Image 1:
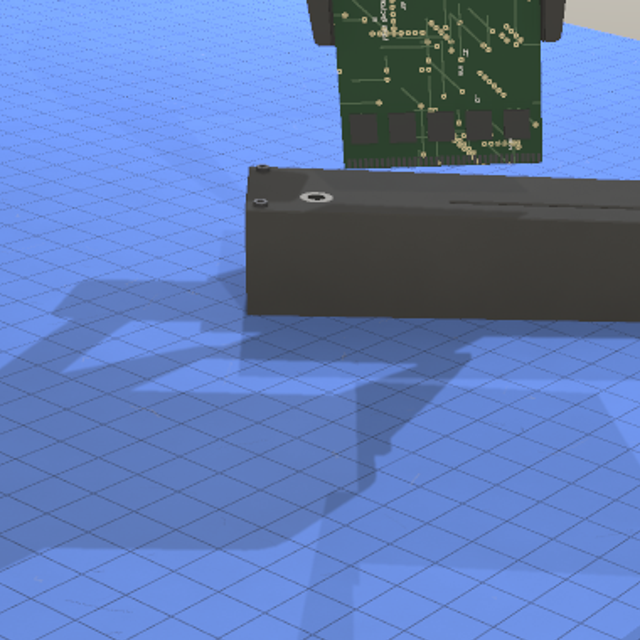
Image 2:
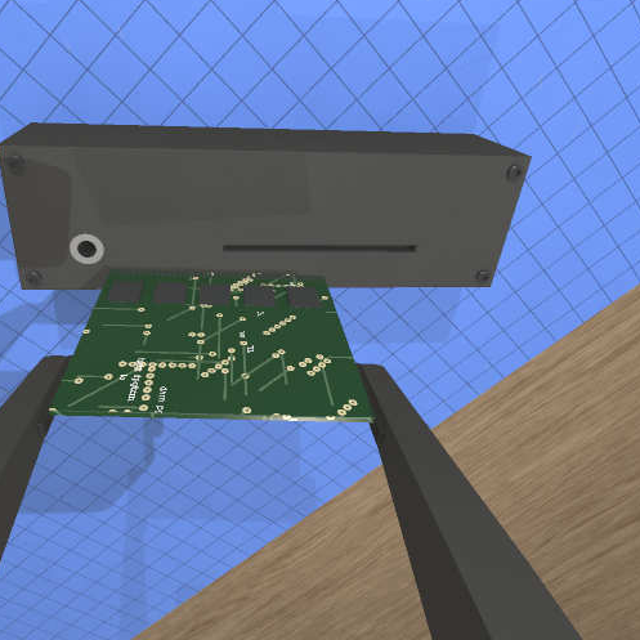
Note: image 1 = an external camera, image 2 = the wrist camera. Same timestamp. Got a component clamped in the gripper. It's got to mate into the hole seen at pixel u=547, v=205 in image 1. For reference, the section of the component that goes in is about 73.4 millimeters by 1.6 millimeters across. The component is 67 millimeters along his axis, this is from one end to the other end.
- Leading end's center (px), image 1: (444, 165)
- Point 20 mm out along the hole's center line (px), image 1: (551, 154)
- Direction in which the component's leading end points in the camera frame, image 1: [-0.03, 0.87, 0.49]
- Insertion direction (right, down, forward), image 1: [-0.10, 0.89, 0.45]
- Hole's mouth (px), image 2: (321, 249)
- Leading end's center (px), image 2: (218, 274)
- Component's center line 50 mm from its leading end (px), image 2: (215, 368)
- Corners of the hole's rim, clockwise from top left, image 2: (225, 246), (415, 246), (413, 252), (224, 252)
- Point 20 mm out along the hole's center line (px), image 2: (336, 273)
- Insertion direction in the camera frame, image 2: [-0.09, -0.45, 0.89]
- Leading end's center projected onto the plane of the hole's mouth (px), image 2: (215, 255)
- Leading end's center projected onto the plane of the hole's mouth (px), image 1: (443, 203)

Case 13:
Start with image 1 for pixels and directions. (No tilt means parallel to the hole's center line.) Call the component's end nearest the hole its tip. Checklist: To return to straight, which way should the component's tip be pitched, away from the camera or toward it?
The tip should be pitched 2° toward the camera.

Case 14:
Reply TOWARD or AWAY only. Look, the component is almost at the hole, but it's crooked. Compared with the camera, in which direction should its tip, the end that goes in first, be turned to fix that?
TOWARD

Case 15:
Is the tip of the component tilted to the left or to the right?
The tip is tilted to the right.

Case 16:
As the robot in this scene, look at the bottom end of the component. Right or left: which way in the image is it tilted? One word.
right

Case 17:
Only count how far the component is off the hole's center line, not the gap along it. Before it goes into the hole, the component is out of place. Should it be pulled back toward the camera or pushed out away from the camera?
Pushed out

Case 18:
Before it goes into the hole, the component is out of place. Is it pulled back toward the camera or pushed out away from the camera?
Pulled back

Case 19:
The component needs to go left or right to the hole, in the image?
Right

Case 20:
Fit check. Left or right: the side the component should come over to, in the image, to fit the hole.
Right
